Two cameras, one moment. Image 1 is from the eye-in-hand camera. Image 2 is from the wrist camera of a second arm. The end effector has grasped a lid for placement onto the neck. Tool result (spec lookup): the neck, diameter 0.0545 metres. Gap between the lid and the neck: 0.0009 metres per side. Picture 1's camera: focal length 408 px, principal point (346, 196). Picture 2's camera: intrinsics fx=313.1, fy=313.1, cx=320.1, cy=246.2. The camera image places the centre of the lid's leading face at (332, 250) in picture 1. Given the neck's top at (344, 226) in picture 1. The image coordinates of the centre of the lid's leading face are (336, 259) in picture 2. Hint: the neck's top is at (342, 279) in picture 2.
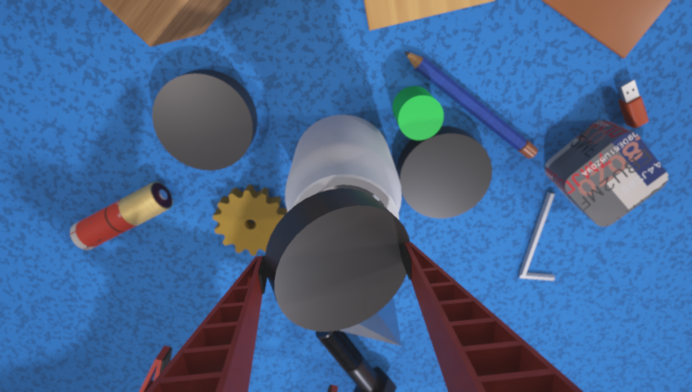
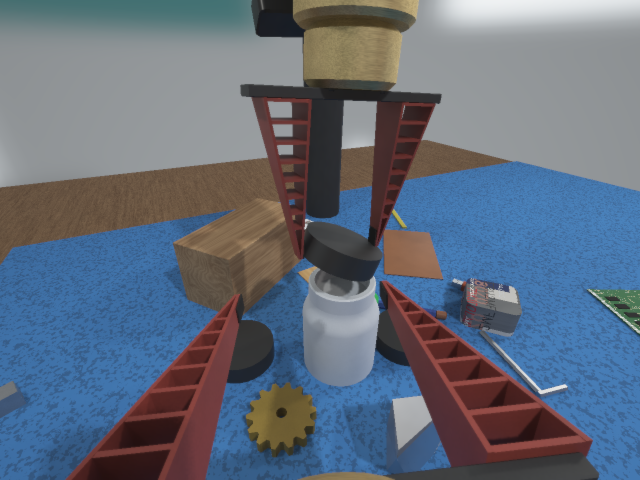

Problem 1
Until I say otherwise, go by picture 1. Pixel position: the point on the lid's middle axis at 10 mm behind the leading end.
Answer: (340, 262)
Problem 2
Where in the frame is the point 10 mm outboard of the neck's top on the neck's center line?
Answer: (344, 236)
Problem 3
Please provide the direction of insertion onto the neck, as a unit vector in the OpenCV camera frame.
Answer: [-0.02, -0.43, 0.90]
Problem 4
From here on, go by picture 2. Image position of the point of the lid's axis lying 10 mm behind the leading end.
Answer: (341, 248)
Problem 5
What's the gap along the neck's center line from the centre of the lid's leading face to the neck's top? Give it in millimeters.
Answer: 20.5 mm
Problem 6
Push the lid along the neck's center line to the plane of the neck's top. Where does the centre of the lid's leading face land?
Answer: (335, 281)
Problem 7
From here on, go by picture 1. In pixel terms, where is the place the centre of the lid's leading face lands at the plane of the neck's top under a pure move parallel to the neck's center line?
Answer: (332, 227)
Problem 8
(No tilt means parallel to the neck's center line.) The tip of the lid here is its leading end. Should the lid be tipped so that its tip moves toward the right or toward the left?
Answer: Its tip should move toward the right.
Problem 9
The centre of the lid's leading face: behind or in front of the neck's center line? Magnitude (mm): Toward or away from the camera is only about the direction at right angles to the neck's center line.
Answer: Behind, 0.8 mm
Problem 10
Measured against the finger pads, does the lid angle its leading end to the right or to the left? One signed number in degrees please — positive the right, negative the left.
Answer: -18
